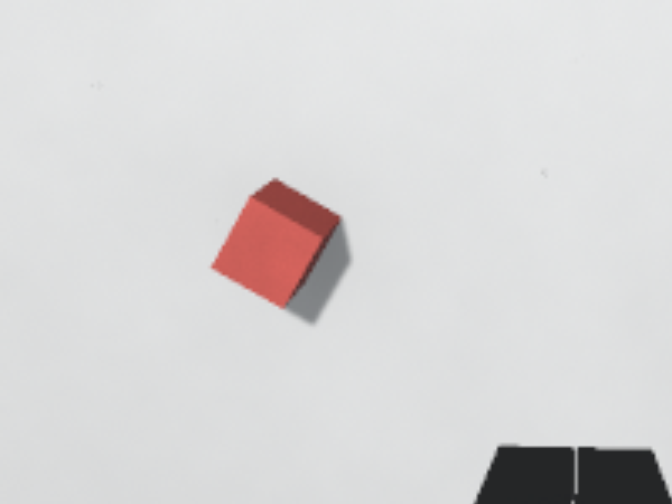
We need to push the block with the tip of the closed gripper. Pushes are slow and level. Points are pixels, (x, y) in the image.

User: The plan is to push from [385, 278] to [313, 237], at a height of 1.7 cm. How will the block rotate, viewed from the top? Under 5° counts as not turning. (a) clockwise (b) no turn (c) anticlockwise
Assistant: c
